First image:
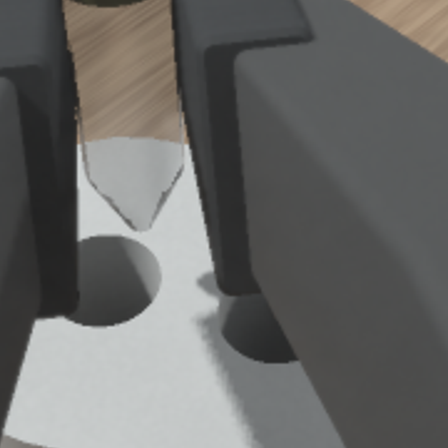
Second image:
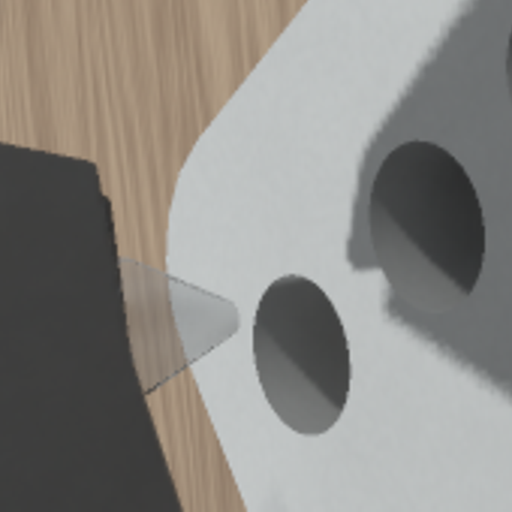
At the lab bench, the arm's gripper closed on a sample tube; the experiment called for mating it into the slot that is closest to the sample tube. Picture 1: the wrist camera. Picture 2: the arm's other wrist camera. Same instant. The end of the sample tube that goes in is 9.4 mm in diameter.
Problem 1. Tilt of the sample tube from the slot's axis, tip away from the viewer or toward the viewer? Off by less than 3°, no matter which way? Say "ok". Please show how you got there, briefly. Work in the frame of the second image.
Tip at (230, 317)
10 mm back along its center line: (111, 329)
If it were straight, that would be at (112, 328)
The difference has a component of 0.1 px away from the viewer
At about 7.66 px/mm, that's 0.1 / 7.66 = 0.0 mm
Its rear end leans asin(0.0 / 10) = 0° that way
Answer: ok
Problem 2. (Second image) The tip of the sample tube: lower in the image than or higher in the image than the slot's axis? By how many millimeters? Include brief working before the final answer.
Tip at (230, 317), slot at (299, 354)
Gap along the axis ≈ 7.9 mm
Pushed straight in, it lands at (317, 308)
Its miss has a component of 43.8 px toward the top of the picture
Scale that way ≈ 14.15 px/mm
Offset = 43.8 / 14.15 = 3.1 mm
Answer: 3.1 mm higher
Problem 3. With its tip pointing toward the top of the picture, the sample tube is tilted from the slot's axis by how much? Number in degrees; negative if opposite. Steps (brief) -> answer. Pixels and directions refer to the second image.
Tip at (230, 317)
10 mm back along its center line: (111, 329)
If it were straight, that would be at (112, 328)
The difference has a component of 0.2 px toward the bottom of the picture
At about 15.06 px/mm, that's 0.2 / 15.06 = 0.0 mm
Its rear end leans asin(0.0 / 10) = 0° that way
Answer: 0
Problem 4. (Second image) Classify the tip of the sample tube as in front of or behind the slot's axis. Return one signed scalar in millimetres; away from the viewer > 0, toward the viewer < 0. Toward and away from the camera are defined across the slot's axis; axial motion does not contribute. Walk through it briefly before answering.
The second image: tip at (230, 317), slot at (299, 354)
The first image: tip at (140, 222), slot at (103, 279)
Let g be the gap along the axis, d the offset away from the second image's camera, and s the offset downward in the second image
s ≈ -3.1 mm
In the second image it looks 4.5 mm out along the axis: 0.8 g + 0.6 d + 0.01 s = 4.5
In the first image it looks 4.2 mm across the axis (right is positive): -0.64 d - 0.77 s = 4.2
Solving: g = 7.8 mm, d = -2.8 mm
Answer: -2.8
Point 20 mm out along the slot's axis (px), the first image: (84, 139)
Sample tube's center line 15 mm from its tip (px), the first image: (129, 112)
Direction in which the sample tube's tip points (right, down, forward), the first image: [0.03, 0.76, 0.65]
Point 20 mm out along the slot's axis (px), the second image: (69, 380)
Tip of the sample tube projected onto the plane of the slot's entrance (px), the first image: (146, 275)
